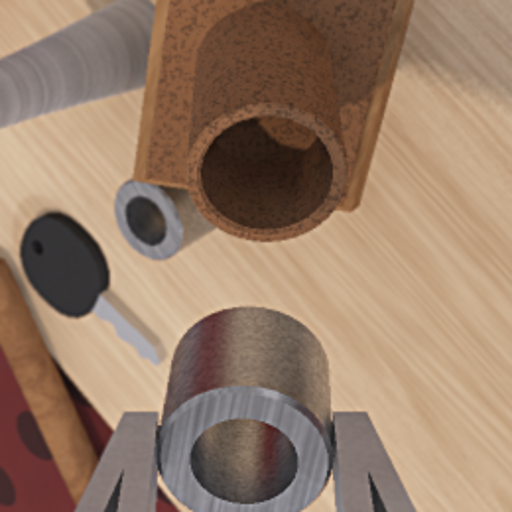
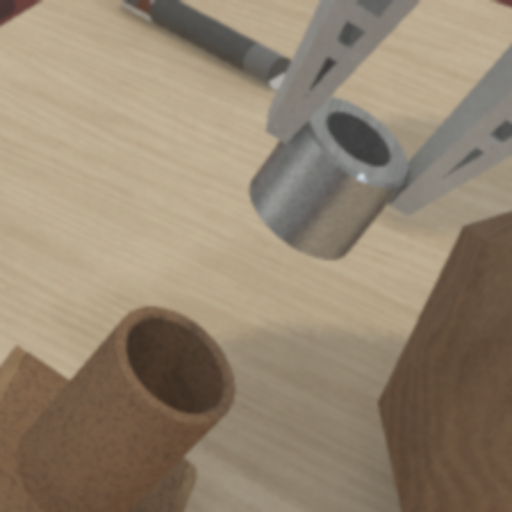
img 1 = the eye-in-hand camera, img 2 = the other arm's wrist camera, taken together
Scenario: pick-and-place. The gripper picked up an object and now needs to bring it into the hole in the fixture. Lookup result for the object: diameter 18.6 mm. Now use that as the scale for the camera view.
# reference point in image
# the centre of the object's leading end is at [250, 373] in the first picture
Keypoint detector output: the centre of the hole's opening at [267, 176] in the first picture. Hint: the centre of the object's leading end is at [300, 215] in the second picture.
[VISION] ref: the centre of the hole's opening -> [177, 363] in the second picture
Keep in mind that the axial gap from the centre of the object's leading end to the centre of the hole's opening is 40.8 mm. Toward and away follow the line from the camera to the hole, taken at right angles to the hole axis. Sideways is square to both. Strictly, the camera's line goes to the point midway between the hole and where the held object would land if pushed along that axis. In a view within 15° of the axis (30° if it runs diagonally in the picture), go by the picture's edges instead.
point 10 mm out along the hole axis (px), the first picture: [268, 213]
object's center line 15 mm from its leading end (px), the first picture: [244, 458]
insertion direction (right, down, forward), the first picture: [0.00, -0.54, 0.84]
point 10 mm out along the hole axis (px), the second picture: [208, 329]
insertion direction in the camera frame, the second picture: [-0.49, 0.46, 0.74]
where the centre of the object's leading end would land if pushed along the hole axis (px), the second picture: [162, 365]
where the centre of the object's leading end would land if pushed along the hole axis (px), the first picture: [249, 189]
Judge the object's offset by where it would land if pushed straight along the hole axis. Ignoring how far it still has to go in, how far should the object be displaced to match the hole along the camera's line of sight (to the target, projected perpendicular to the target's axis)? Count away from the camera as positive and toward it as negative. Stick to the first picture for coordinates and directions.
-2 mm
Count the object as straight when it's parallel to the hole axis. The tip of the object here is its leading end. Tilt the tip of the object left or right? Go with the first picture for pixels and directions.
Left
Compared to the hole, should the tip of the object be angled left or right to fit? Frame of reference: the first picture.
Left.
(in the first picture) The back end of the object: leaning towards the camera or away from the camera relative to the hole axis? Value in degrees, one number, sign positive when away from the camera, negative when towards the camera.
-6
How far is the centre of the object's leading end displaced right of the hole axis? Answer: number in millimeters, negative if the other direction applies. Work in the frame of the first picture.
-3
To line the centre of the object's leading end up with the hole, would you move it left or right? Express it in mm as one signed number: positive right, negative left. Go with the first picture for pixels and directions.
+3
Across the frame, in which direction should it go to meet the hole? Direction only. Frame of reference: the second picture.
right
